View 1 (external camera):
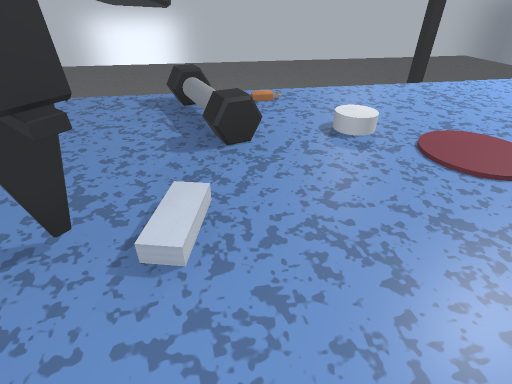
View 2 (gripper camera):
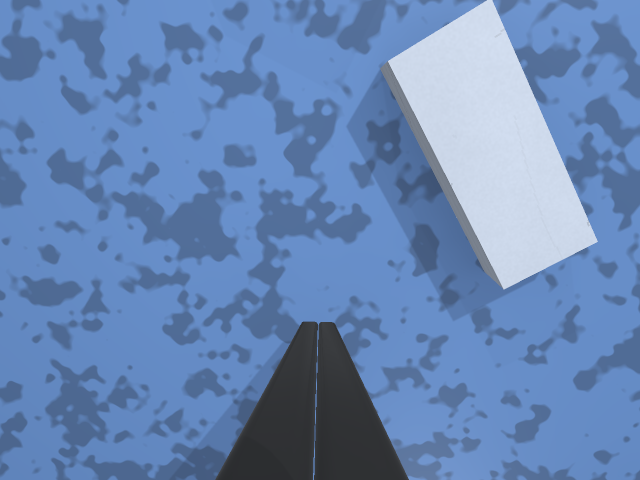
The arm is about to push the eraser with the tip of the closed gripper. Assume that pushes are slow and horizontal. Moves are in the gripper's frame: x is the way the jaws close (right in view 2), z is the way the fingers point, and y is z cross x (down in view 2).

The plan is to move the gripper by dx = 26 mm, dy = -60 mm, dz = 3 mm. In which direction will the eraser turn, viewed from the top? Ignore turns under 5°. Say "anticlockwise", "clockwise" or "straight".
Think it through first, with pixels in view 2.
The push goes from [317, 335] to [441, 91].
In view 2, it goes mostly up.
The center of mass is at [487, 154].
The push's line passes left of the center of mass.
Pushing up, left of the center of mass, turns it clockwise.
Answer: clockwise
